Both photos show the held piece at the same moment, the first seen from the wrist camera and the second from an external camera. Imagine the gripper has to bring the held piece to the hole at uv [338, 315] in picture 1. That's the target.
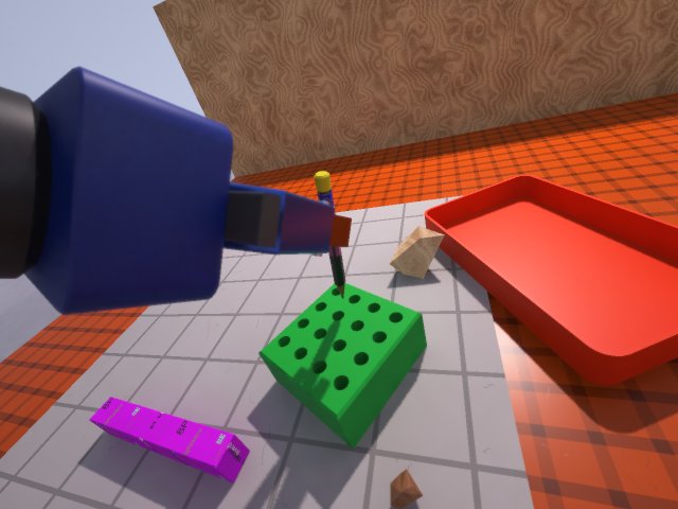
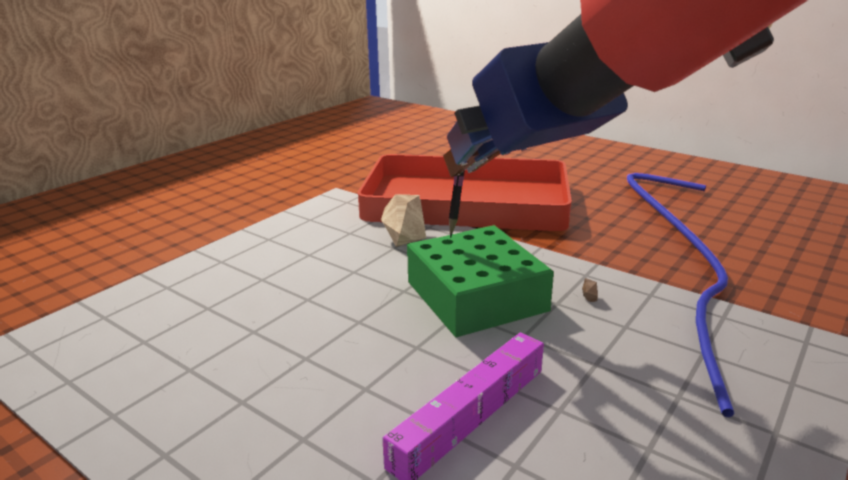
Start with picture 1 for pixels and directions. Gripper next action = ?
Swing the held piece's upper end 7° left and 6° away from the camera, pivoting on its leading end. Shift the held piece 8 mm left and 7 mm toward the camera. Then guide it straight in.
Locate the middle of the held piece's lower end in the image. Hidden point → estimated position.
(342, 298)
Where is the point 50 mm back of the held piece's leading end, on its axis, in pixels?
(333, 244)
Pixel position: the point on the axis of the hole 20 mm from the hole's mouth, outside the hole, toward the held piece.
(330, 295)
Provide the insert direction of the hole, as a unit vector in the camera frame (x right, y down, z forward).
[0.26, 0.80, 0.54]
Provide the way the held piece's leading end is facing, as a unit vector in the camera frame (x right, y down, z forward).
[0.13, 0.77, 0.62]
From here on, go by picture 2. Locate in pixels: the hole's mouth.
(458, 251)
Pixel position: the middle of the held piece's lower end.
(450, 238)
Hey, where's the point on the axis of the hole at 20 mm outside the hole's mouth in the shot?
(458, 228)
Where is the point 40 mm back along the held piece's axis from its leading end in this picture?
(457, 188)
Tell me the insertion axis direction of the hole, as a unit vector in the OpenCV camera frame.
[0.01, 0.90, 0.44]
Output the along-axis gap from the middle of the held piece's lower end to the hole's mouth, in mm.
8 mm
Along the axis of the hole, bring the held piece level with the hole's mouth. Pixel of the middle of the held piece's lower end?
(450, 246)
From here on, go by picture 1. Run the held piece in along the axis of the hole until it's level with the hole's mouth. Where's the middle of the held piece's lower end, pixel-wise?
(345, 305)
